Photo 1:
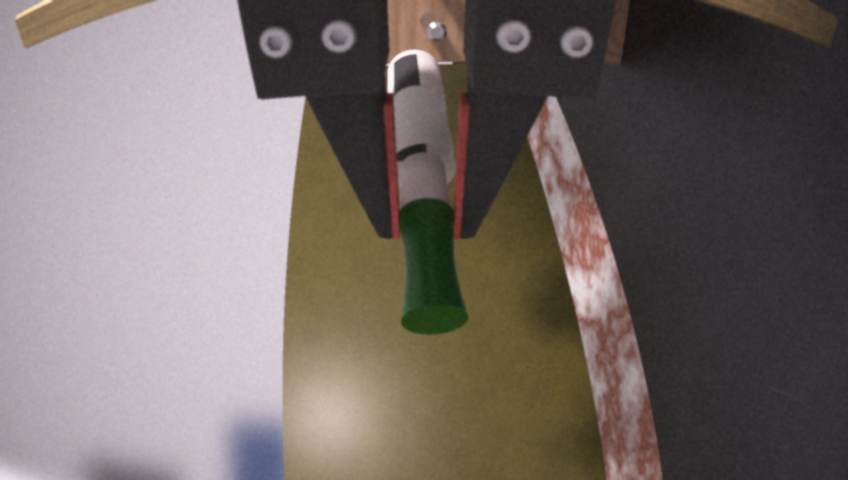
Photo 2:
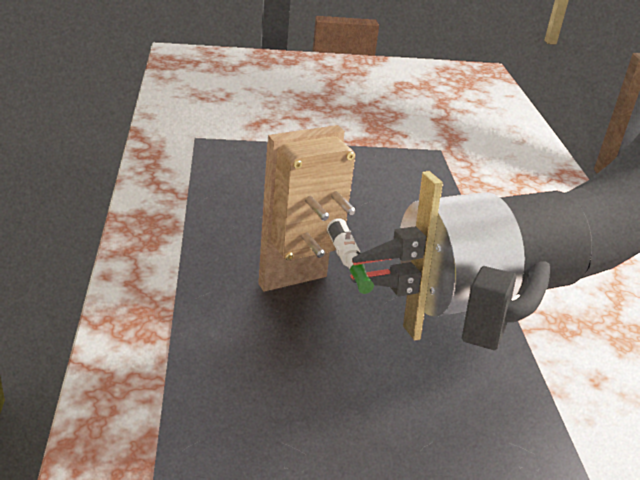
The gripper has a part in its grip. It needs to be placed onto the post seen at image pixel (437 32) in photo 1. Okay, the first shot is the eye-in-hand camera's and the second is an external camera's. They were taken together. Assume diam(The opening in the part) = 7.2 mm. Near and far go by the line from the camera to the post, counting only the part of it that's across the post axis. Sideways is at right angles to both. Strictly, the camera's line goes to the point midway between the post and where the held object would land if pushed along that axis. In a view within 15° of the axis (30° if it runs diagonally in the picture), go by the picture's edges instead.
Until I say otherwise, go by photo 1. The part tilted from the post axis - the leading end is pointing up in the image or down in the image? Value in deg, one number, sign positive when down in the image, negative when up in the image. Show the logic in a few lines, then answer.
Leading end at [413, 72]
50 mm back along its center line: [424, 200]
If it were straight, that would be at [434, 146]
The difference has a component of 56.9 px down in the image
At about 4.71 px/mm, that's 56.9 / 4.71 = 12.1 mm
Its rear end leans asin(12.1 / 50) = 14° that way, so its leading end points up in the image
Answer: -14
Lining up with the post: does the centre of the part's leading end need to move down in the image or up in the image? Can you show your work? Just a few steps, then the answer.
Leading end at [413, 72], post at [437, 32]
Gap along the axis ≈ 27.7 mm
Pushed straight on, it lands at [408, 51]
Its miss has a component of 18.9 px down in the image
Scale that way ≈ 2.77 px/mm
Offset = 18.9 / 2.77 = 6.8 mm
Answer: Up
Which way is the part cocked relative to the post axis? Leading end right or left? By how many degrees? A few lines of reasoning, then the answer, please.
Leading end at [413, 72]
50 mm back along its center line: [424, 200]
If it were straight, that would be at [434, 146]
The difference has a component of 8.5 px left
At about 5.41 px/mm, that's 8.5 / 5.41 = 1.6 mm
Its rear end leans asin(1.6 / 50) = 2° that way, so its leading end points right
Answer: Right, 2 degrees
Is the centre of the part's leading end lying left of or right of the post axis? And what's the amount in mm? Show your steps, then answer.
Leading end at [413, 72], post at [437, 32]
Gap along the axis ≈ 27.7 mm
Pushed straight on, it lands at [408, 51]
Its miss has a component of 29.4 px left
Scale that way ≈ 2.92 px/mm
Offset = 29.4 / 2.92 = 10.1 mm
Answer: Left, 10.1 mm
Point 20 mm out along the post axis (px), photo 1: [445, 43]
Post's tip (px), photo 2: [325, 217]
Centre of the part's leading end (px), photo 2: [336, 227]
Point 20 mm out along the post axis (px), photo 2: [338, 231]
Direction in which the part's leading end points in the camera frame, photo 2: [-0.24, -0.53, 0.81]
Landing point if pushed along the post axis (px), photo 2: [319, 208]
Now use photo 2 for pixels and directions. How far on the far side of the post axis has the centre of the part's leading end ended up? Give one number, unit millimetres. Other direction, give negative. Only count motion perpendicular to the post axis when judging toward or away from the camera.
-12.1
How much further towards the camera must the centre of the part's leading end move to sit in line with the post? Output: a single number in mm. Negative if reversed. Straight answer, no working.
-12.1
